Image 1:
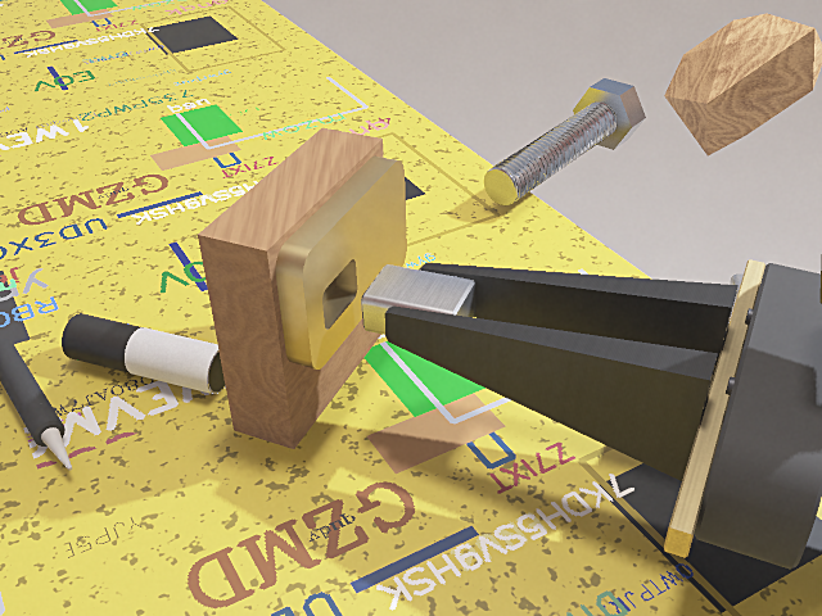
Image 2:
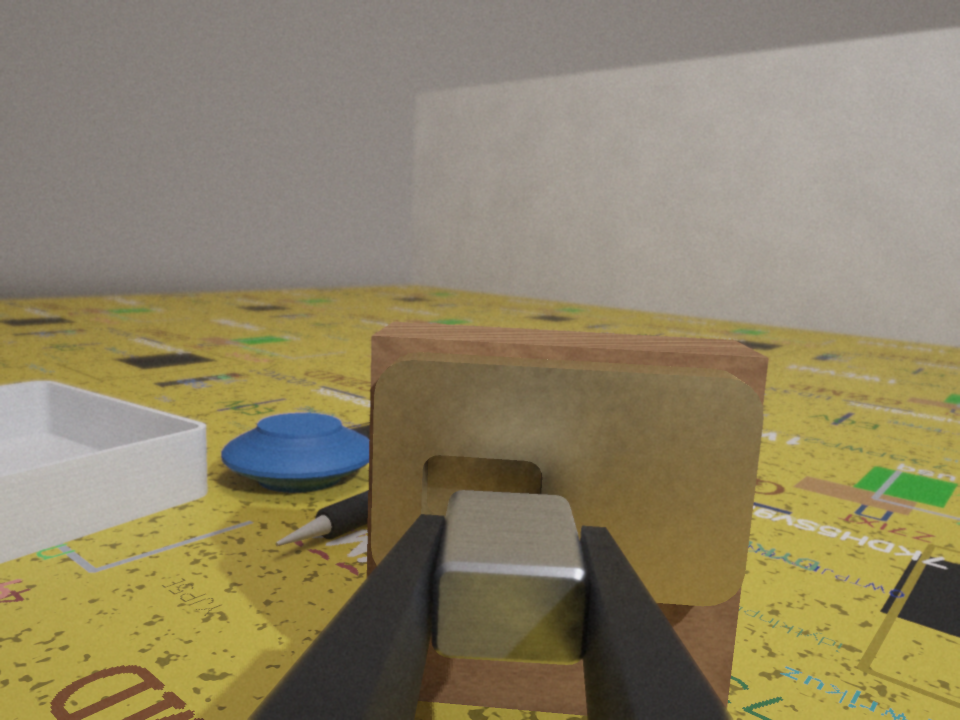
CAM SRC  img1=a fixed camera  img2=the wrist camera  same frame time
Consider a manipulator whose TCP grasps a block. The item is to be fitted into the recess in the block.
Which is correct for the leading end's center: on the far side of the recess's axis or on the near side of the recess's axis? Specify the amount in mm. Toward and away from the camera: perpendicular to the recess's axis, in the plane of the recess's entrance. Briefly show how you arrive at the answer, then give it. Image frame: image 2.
Image 2: leading end at [507, 529], recess at [481, 497]
Image 1: leading end at [374, 296], recess at [340, 294]
Let g be the gap along the axis, d the offset away from image 2's camera, and s the offset to the right in image 2
s ≈ 5.8 mm
In image 2 it looks 4.8 mm out along the axis: 0.36 g + 0.93 d - 0.05 s = 4.8
In image 1 it looks 11.2 mm out along the axis: 0.91 g + 0.24 d + 0.34 s = 11.2
Solving: g = 9.7 mm, d = 1.7 mm
=> far side, 1.7 mm
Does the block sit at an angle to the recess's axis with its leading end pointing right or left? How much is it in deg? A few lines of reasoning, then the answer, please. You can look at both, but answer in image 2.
Leading end at [507, 529]
30 mm back along its center line: [510, 609]
If it were straight, that would be at [501, 612]
The difference has a component of 8.4 px right
At about 6.94 px/mm, that's 8.4 / 6.94 = 1.2 mm
Its rear end leans asin(1.2 / 30) = 2° that way, so its leading end points left
=> left, 2°
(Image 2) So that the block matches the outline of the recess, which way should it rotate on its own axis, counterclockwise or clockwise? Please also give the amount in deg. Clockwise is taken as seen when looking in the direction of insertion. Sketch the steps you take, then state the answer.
Across its leading end, its midline runs from [452, 526] to [562, 532]
Matched to the recess, that would run from [452, 526] to [562, 532]
So it's rolled about 0°
=> 0°
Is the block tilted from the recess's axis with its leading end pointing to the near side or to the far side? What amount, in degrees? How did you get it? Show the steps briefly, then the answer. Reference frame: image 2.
If it were straight, the block would be seen about 23° from end-on
It's seen about 22° from end-on
Its rear end leans 23 - 22 = 1° to the near side, so its leading end points to the far side
=> far side, 1°
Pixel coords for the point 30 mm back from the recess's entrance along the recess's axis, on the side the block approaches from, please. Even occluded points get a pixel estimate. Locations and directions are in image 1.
[423, 314]
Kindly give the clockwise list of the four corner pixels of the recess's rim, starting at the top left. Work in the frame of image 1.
[355, 255], [358, 294], [325, 333], [321, 293]
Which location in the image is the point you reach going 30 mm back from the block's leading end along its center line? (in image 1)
[459, 313]
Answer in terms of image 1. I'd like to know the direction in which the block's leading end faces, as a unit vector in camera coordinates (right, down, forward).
[-0.93, -0.18, 0.33]
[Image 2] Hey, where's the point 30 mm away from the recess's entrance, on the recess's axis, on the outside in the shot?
[468, 564]
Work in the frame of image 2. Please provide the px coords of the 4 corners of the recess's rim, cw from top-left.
[423, 454], [543, 461], [538, 539], [420, 530]
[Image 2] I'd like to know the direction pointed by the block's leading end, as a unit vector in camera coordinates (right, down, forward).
[0.03, -0.16, 0.99]
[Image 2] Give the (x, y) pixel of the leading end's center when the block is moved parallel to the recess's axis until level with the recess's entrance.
[509, 509]
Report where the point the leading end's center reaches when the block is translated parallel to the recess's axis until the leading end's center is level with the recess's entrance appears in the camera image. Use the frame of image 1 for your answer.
[348, 290]
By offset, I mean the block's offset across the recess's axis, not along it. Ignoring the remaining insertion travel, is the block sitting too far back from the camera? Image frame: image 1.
Yes.
